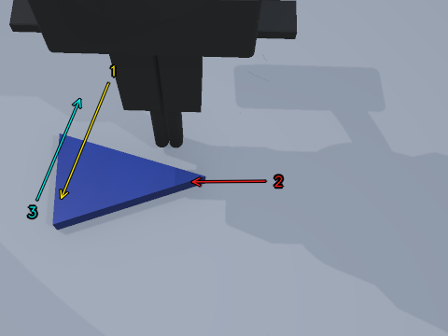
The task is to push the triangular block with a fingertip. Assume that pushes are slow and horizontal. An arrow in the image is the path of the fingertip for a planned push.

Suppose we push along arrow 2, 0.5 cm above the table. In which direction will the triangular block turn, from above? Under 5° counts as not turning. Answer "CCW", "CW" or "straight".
straight
